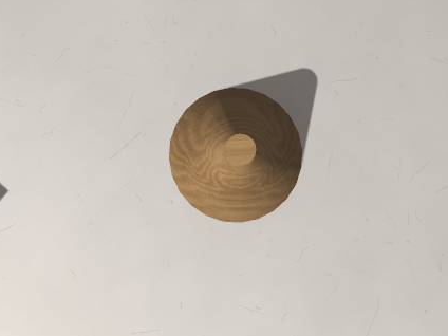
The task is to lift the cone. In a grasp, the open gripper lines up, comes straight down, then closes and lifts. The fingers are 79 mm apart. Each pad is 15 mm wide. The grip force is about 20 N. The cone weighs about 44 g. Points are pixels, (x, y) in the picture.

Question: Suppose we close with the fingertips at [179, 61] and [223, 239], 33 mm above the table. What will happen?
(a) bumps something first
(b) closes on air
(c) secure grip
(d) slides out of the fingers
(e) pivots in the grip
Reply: d
